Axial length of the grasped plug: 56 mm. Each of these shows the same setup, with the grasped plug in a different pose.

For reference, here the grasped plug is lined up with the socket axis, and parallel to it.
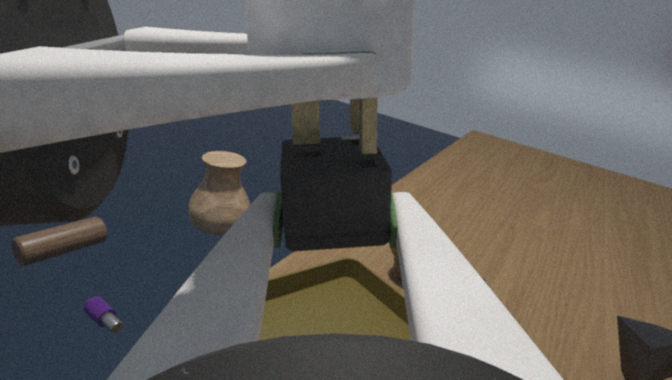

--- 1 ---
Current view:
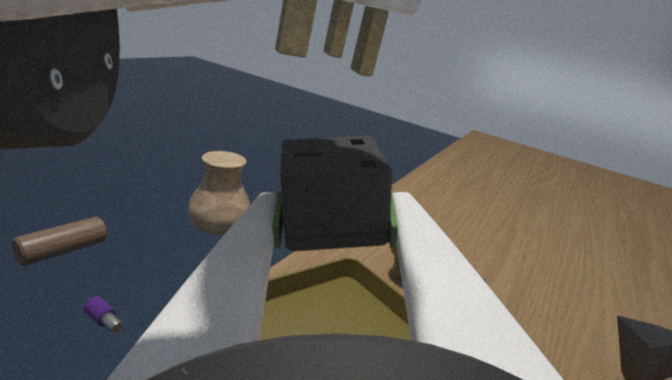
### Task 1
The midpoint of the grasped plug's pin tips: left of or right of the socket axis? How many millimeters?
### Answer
4 mm left
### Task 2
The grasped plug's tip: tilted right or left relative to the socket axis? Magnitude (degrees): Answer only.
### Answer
14° left
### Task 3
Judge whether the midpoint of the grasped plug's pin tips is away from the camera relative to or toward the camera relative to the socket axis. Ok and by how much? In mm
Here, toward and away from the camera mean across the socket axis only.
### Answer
0 mm
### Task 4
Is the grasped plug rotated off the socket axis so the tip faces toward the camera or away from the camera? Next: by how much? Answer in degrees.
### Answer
2° away
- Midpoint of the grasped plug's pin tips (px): (315, 58)
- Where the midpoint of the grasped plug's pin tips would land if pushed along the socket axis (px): (319, 154)

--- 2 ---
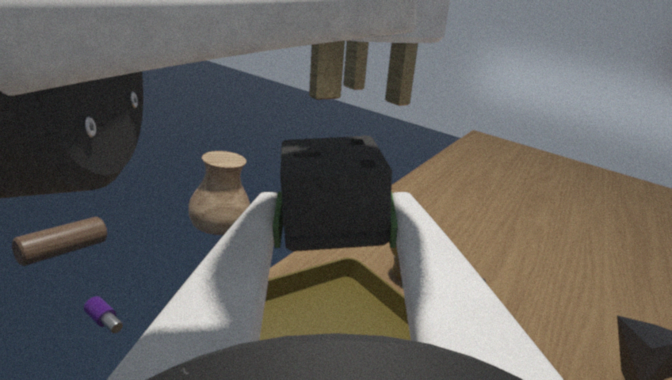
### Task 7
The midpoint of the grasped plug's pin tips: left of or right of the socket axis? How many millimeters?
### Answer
5 mm right
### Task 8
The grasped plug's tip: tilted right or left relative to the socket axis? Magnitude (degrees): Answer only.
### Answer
5° left
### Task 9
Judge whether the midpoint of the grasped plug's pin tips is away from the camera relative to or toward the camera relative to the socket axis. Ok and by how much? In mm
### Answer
3 mm toward
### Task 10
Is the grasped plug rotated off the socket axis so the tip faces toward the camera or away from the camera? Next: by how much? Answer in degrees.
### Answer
0°
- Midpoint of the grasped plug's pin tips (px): (347, 96)
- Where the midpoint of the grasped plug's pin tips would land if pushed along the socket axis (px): (348, 155)

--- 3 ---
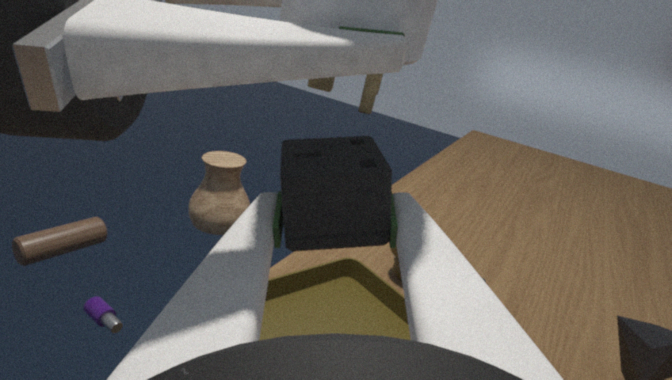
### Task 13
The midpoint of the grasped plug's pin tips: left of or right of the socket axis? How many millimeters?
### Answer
4 mm right
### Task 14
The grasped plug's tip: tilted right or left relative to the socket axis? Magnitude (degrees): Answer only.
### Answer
12° left
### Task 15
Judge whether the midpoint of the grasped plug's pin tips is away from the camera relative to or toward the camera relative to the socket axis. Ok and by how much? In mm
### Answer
19 mm away
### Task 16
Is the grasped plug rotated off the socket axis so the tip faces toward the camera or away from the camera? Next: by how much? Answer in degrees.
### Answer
7° away
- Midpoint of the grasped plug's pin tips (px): (341, 94)
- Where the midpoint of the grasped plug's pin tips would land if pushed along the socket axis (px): (342, 136)

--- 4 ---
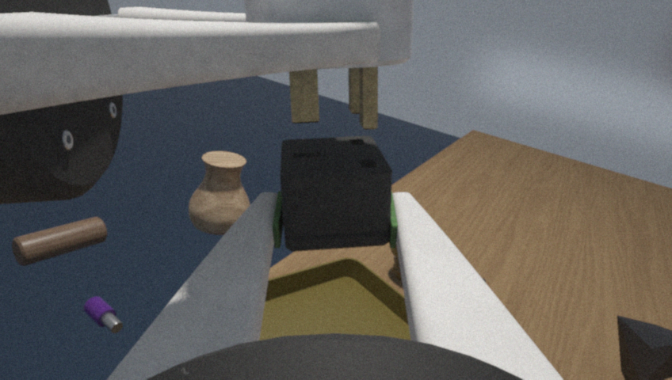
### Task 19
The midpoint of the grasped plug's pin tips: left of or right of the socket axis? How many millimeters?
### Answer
0 mm
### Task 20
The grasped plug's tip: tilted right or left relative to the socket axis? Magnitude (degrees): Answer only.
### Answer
0°
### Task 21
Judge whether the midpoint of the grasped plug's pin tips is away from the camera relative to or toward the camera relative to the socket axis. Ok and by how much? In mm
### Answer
0 mm
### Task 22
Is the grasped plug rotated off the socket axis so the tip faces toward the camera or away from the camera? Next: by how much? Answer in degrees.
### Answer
2° toward
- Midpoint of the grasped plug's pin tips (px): (330, 120)
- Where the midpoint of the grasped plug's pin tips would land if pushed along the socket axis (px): (331, 153)

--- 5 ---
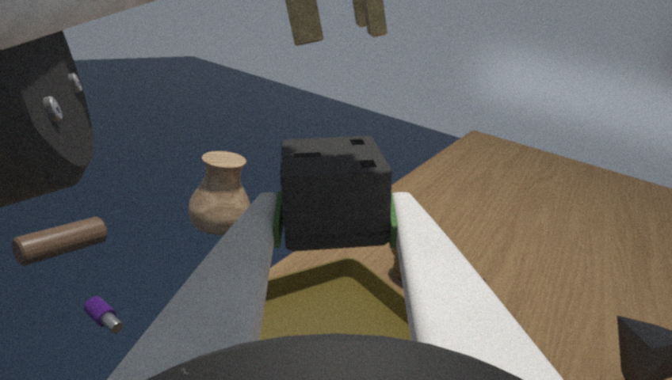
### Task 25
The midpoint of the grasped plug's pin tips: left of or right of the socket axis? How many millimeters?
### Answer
2 mm right
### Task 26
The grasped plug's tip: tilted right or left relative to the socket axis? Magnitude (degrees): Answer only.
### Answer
9° right
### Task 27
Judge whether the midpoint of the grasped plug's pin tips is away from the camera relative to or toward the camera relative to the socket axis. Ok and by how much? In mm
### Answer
3 mm toward
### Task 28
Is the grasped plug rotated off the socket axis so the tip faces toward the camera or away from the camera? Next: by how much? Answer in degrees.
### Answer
4° away
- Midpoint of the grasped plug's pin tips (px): (336, 36)
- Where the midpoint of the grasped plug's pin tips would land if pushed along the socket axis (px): (338, 156)

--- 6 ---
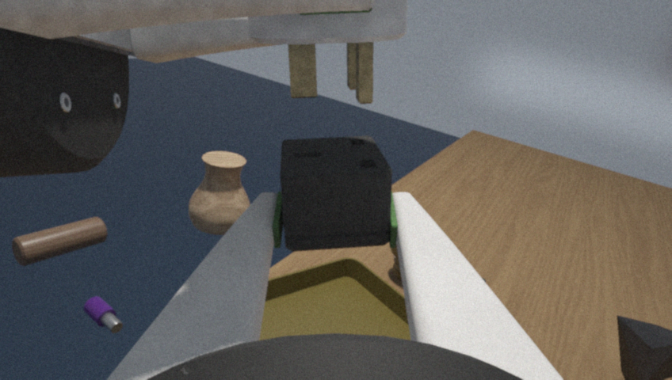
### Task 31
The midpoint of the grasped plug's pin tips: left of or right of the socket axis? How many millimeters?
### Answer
1 mm left
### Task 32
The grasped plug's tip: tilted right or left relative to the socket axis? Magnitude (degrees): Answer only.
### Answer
0°
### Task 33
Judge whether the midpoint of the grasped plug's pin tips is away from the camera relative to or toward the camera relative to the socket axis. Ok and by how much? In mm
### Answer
7 mm away
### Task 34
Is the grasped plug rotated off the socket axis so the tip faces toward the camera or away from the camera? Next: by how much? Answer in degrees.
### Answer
0°
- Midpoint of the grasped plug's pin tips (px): (328, 96)
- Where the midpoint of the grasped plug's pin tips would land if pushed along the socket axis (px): (329, 146)
